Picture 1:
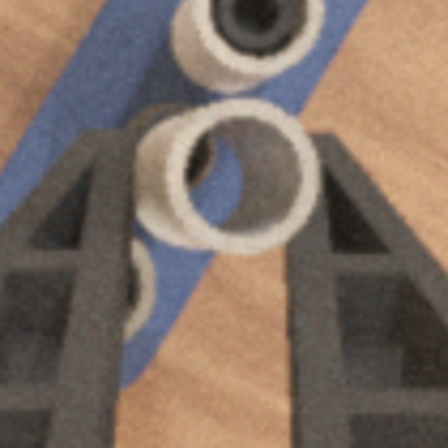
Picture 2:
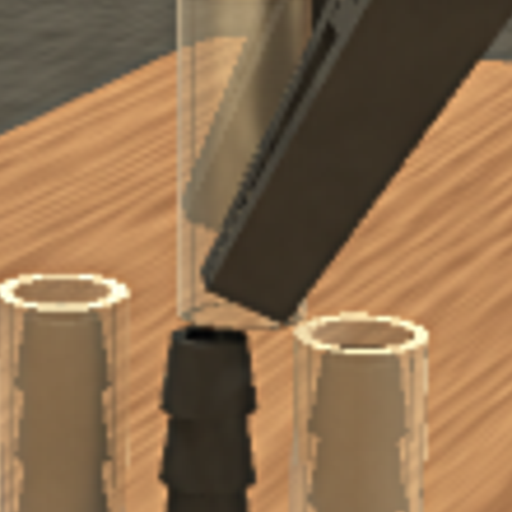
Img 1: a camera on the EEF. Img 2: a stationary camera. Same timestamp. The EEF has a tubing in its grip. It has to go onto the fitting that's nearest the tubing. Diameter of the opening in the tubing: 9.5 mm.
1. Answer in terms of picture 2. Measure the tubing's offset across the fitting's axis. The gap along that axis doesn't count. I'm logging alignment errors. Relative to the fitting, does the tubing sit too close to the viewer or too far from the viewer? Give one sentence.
It sits too far from the viewer.
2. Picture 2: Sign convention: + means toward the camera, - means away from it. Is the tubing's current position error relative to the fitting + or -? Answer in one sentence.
The error is -.
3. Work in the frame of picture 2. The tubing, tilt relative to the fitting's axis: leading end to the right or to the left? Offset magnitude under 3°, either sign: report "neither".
neither
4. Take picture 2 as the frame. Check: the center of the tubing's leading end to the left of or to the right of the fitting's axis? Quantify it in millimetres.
right, 3.0 mm
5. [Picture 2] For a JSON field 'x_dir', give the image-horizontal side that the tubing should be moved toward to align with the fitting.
left
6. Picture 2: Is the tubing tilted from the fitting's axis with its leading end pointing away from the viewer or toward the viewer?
toward
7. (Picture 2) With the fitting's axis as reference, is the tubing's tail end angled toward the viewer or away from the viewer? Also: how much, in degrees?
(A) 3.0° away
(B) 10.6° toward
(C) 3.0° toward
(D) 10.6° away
A
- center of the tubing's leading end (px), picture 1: [192, 181]
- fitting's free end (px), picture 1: [173, 147]
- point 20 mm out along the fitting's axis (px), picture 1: [190, 140]
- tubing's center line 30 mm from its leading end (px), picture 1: [242, 176]
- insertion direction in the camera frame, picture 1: [-0.07, 0.03, 1.00]
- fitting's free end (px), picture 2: [209, 335]
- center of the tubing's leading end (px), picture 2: [241, 316]
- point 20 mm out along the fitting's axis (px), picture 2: [211, 120]
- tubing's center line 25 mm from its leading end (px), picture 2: [244, 44]
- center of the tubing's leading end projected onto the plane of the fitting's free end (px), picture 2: [241, 329]
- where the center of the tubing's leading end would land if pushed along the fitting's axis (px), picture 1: [191, 181]
